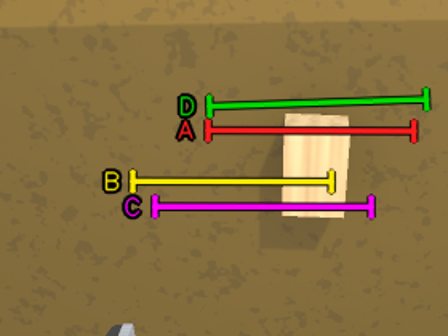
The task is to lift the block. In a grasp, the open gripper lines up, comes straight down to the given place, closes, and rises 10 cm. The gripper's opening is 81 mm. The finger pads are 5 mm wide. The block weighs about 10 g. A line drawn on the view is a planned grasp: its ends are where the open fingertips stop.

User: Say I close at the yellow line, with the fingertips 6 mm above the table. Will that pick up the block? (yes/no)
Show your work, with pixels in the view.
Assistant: Open fingertips: (132, 181) and (331, 181)
Way in: a finger hits the block at (337, 191).
Answer: no
